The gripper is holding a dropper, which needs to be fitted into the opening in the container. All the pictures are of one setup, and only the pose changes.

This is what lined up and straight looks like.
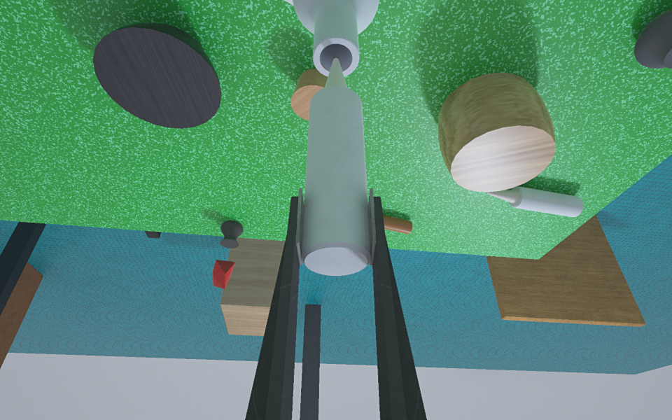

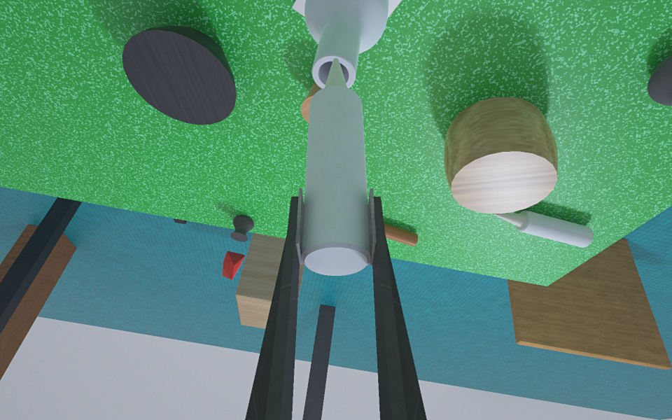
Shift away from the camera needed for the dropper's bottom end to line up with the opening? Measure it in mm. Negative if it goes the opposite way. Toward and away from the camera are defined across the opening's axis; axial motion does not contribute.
+9
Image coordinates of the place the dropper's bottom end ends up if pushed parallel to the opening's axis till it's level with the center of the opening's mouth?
(337, 55)
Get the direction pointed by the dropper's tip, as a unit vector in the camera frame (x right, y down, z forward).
[0.00, -0.82, 0.57]
